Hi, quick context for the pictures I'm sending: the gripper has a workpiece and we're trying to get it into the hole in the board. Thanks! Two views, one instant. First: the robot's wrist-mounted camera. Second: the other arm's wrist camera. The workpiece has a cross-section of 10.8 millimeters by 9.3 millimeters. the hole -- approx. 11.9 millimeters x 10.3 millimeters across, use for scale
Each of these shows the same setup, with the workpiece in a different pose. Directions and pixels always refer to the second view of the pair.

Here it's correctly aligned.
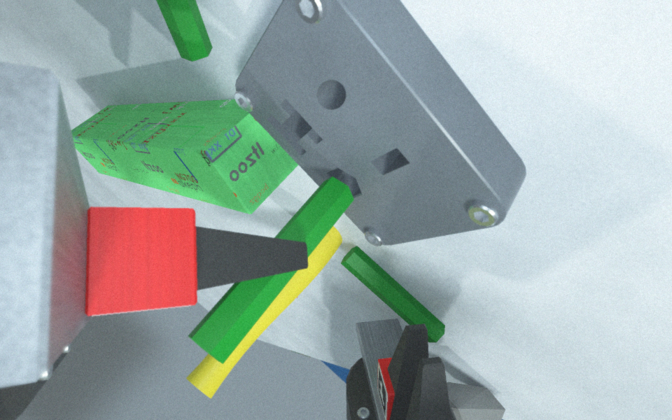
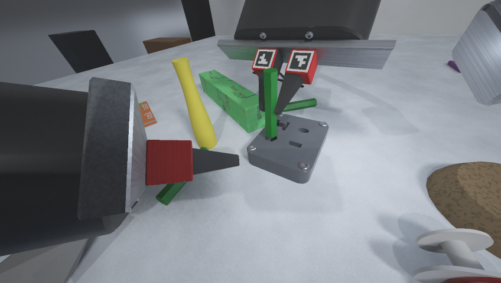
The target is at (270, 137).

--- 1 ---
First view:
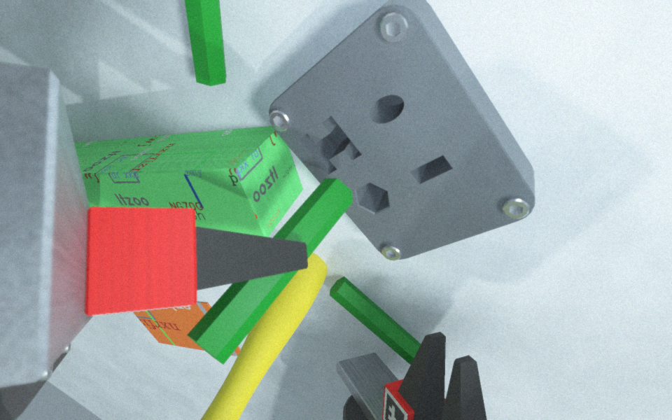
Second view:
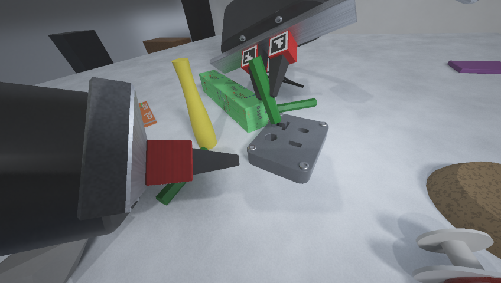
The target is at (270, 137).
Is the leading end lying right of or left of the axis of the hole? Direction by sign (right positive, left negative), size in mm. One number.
4.6

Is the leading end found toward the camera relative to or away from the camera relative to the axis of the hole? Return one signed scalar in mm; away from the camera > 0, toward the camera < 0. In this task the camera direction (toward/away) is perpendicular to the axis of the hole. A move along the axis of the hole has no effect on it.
10.4

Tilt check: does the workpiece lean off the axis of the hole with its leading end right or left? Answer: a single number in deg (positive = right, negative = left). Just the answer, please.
18

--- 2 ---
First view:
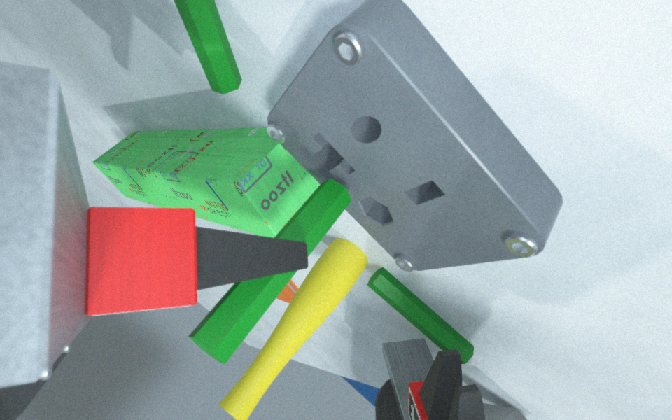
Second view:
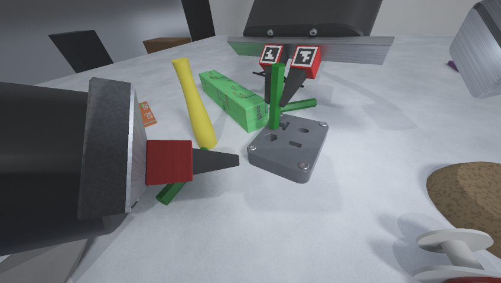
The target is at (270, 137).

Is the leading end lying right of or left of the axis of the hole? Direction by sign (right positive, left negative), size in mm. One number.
2.5

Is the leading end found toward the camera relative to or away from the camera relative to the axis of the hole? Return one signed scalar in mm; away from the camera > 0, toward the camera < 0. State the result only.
12.7

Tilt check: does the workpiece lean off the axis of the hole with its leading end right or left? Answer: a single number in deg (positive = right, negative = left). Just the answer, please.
-3

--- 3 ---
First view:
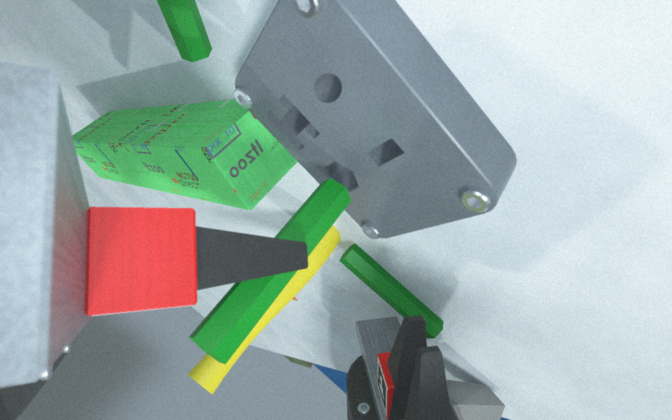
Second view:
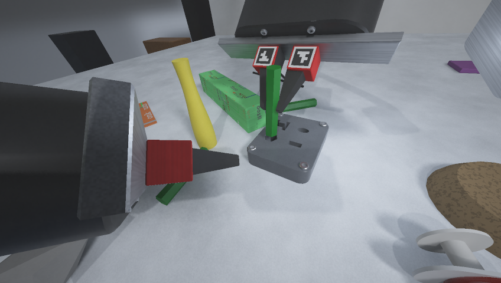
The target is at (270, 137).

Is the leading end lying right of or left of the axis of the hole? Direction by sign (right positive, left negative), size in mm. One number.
0.2

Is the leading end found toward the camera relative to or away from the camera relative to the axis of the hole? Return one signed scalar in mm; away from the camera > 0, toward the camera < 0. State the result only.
-1.6

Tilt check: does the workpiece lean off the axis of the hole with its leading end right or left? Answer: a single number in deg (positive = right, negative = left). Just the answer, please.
-2

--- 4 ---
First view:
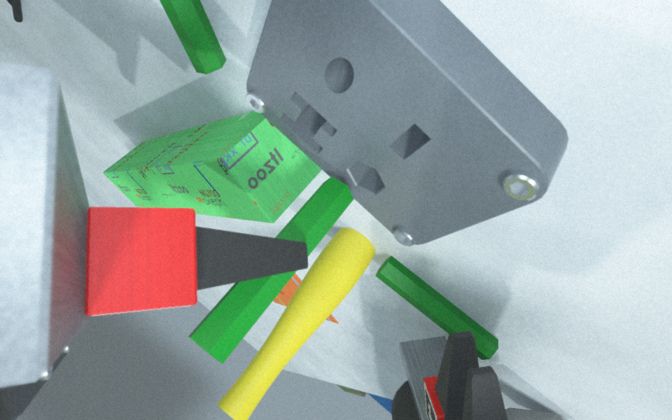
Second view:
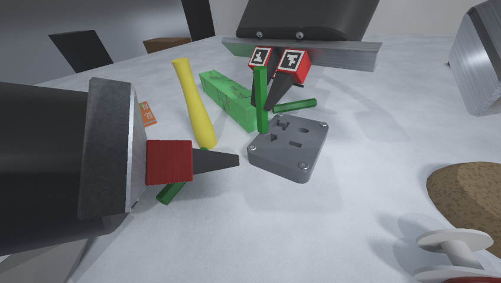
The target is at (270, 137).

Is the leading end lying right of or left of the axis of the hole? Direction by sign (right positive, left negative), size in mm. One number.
-7.3

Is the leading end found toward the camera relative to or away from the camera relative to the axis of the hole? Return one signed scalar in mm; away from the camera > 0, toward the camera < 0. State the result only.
7.1

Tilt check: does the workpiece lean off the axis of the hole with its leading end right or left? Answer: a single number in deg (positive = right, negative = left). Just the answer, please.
0

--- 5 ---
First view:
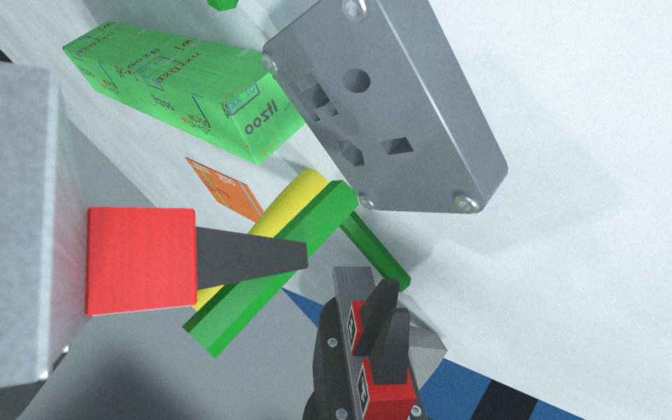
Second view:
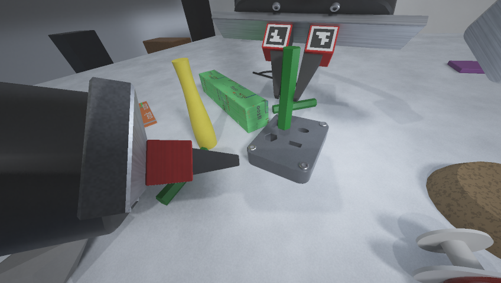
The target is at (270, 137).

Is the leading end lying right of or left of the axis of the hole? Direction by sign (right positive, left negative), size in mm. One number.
10.4

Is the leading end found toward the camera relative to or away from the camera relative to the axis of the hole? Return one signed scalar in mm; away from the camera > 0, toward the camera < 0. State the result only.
-7.4

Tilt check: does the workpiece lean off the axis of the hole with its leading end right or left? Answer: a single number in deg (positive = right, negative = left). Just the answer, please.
-2
